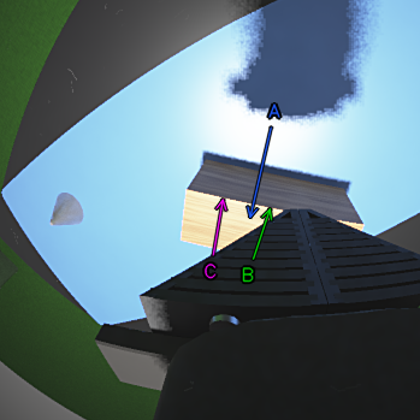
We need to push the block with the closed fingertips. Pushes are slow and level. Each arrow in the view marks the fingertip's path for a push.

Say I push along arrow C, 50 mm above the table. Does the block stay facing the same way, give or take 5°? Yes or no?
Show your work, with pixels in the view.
The push goes from (213, 255) to (222, 199).
In the view, it goes mostly up.
The center of mass is at (271, 213). Projected to the push's height, it's at (271, 222).
The push's line passes left of the center of mass.
Pushing up, left of the center of mass, turns it clockwise.
Answer: No
